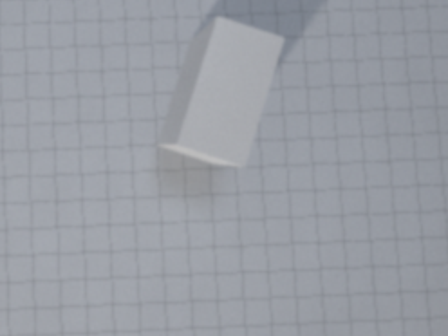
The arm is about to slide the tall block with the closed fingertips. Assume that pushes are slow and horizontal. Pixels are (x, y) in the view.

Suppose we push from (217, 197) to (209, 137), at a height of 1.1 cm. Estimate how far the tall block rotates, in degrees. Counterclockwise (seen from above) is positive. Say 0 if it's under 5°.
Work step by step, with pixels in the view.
In the view, it goes mostly up.
The center of mass is at (214, 96). Projected to the push's height, it's at (204, 99).
The push's line passes through the center of mass.
Pushing up, through the center of mass, slides it with almost no turn.
Answer: 0
